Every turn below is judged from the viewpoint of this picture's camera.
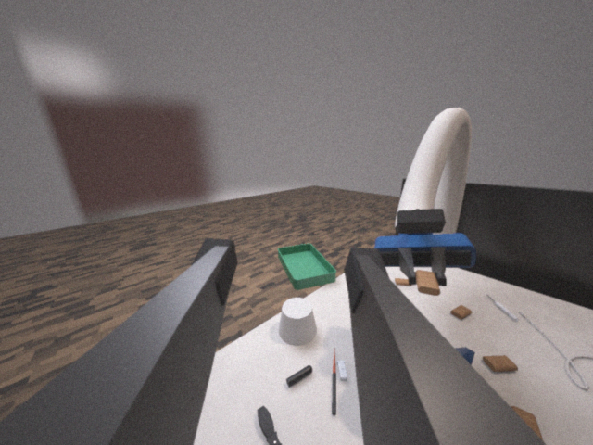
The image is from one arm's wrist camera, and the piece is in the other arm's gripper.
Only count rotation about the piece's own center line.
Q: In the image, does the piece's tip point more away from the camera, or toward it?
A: Toward

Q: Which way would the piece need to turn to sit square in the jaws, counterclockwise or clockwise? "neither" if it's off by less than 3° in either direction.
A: Counterclockwise

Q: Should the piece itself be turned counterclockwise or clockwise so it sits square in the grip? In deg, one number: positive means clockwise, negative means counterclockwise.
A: -11
